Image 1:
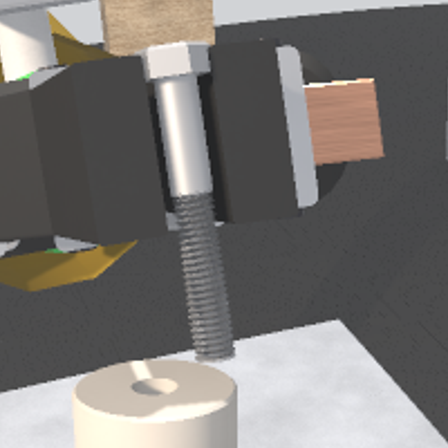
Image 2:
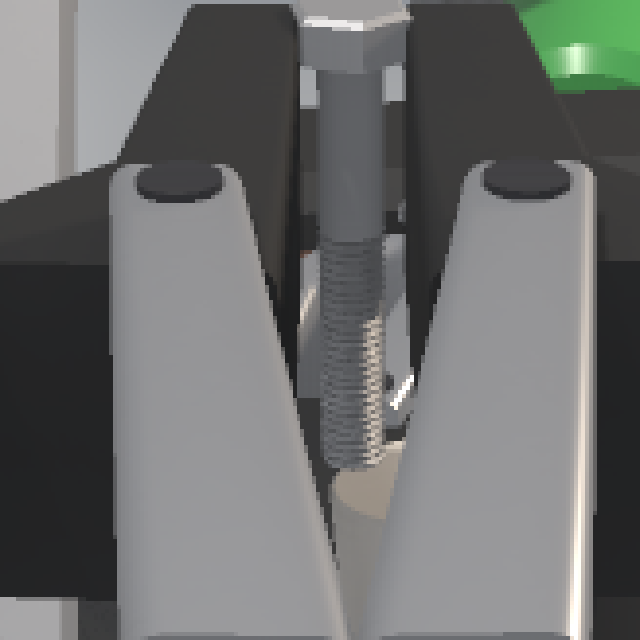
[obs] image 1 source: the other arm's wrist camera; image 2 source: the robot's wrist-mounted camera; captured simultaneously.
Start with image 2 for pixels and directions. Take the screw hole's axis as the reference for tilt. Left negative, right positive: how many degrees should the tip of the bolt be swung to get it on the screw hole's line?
5°
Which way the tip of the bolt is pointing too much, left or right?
It points too much to the left.
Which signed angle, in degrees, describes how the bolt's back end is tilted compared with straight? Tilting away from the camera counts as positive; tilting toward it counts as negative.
-10°
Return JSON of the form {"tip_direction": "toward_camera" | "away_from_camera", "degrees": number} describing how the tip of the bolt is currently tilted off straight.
{"tip_direction": "away_from_camera", "degrees": 10}
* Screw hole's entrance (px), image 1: (154, 386)
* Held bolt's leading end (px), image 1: (215, 358)
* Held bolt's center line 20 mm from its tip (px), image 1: (191, 189)
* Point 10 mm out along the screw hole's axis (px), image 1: (151, 304)
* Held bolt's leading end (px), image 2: (353, 455)
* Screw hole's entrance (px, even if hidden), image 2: (452, 475)
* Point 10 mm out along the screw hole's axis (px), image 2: (442, 356)
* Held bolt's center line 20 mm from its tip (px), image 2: (351, 223)
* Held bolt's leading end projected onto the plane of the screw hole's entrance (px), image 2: (356, 485)
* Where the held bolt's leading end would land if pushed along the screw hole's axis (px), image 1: (216, 378)
